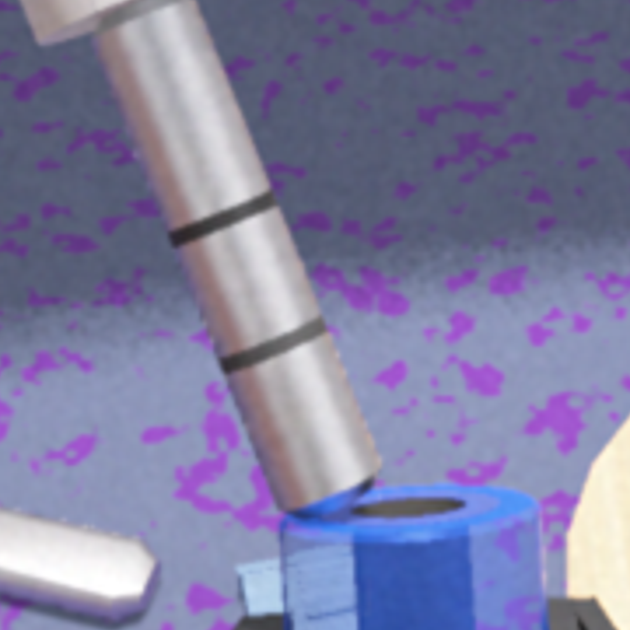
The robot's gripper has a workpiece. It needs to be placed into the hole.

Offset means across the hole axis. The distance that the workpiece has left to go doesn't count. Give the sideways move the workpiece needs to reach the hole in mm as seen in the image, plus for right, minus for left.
+4.0 mm

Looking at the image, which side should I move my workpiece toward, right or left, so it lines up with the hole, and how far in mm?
Right, 4.0 mm

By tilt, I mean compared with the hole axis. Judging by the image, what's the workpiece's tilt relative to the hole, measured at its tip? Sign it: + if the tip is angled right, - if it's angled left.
19°

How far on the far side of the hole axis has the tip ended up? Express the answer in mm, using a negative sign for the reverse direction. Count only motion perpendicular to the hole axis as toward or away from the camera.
-1.4
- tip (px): [336, 502]
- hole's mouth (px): [408, 508]
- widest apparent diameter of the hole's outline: 118 px
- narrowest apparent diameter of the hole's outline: 21 px
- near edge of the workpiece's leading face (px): [335, 509]
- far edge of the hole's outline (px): [407, 497]
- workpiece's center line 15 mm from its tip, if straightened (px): [320, 232]
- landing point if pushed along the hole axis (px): [337, 517]
